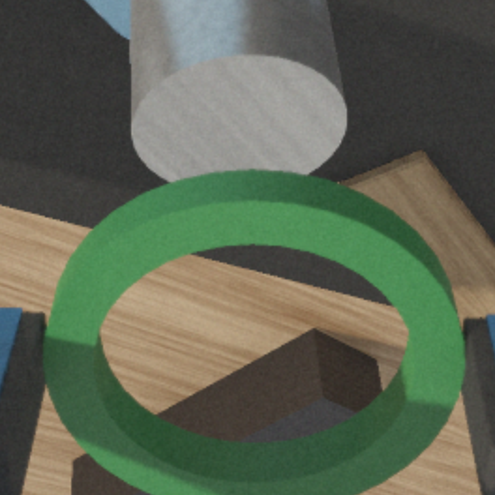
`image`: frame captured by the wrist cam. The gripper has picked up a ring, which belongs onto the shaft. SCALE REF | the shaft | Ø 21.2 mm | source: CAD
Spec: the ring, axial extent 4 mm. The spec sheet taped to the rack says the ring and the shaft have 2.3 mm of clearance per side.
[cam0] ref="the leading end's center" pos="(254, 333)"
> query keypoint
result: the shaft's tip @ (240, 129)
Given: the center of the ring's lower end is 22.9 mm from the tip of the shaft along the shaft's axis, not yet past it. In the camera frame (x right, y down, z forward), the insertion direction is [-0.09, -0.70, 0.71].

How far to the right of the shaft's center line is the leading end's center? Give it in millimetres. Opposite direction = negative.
-0.5
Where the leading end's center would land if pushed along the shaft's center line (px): (234, 123)
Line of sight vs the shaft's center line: 50.5°
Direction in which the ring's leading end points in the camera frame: [0.00, -0.47, 0.88]

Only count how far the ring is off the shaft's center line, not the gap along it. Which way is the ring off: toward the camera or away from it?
Toward the camera, 1.0 mm.

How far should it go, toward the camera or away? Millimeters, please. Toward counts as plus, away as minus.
-1.0 mm
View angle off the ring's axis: 43.3°

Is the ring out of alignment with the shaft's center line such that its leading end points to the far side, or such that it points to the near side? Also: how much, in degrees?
17.1° to the far side

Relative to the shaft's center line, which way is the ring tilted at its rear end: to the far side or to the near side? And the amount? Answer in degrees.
17.1° to the near side
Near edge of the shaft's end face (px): (233, 55)
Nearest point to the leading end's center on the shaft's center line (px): (260, 338)
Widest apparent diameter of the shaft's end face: 215 px
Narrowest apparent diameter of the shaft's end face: 138 px
